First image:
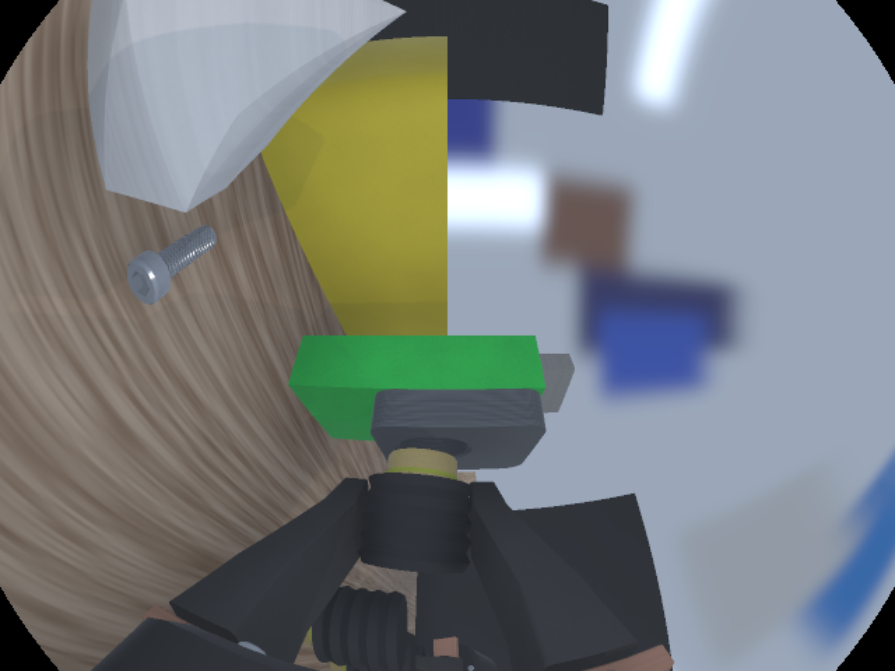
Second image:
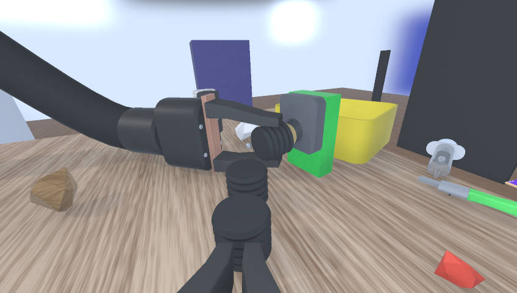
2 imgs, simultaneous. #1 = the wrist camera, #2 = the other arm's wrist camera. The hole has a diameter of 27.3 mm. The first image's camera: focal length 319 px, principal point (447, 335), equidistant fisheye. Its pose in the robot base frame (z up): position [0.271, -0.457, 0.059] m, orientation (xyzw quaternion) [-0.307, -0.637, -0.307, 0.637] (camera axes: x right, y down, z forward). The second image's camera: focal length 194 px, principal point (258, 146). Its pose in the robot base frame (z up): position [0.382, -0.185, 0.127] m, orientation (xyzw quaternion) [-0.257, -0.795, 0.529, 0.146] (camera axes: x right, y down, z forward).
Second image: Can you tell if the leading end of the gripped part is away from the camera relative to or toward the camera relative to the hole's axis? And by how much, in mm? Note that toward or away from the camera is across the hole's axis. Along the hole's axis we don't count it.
3.7 mm away
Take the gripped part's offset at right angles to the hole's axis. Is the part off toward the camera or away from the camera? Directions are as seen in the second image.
away from the camera
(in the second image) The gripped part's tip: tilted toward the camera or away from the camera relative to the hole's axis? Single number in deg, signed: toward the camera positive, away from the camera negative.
+1.6
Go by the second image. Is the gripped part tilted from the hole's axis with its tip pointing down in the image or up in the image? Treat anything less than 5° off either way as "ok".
ok
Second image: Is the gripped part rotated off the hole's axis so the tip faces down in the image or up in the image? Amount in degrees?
3.1° up
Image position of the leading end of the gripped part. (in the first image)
(423, 458)
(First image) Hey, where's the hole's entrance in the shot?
(433, 450)
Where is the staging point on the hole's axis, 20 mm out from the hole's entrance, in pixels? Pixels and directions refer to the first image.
(432, 500)
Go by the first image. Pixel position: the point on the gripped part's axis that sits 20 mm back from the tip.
(418, 510)
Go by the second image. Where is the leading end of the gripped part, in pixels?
(289, 134)
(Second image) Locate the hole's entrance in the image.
(293, 130)
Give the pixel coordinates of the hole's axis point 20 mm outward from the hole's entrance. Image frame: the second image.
(279, 134)
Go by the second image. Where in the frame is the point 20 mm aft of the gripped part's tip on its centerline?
(275, 139)
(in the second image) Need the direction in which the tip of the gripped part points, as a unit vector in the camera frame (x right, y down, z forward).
[0.82, -0.31, 0.48]
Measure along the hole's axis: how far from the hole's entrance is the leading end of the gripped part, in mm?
4.3 mm
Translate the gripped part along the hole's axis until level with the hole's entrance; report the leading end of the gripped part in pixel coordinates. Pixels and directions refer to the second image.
(291, 133)
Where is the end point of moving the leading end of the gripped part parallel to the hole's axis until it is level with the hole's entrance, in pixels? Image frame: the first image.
(423, 448)
